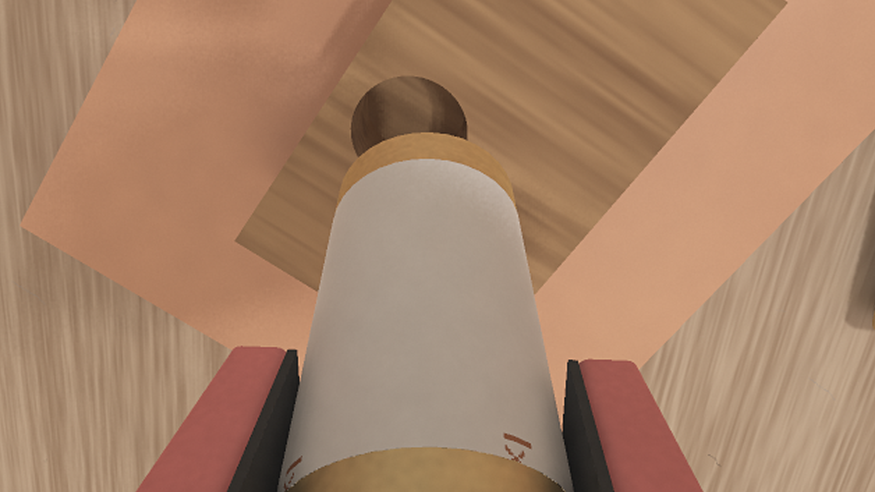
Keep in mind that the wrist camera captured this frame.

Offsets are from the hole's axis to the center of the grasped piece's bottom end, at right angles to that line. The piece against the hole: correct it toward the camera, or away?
away
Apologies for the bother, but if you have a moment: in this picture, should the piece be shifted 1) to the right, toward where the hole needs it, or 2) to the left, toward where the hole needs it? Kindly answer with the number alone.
2
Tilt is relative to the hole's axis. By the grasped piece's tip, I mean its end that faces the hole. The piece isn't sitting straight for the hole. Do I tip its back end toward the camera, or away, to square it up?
Toward
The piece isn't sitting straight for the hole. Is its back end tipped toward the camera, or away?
Away
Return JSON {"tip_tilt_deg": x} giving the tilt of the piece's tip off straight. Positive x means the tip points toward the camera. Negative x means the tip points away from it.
{"tip_tilt_deg": 13.6}
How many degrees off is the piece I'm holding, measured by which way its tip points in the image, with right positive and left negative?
-6.0°
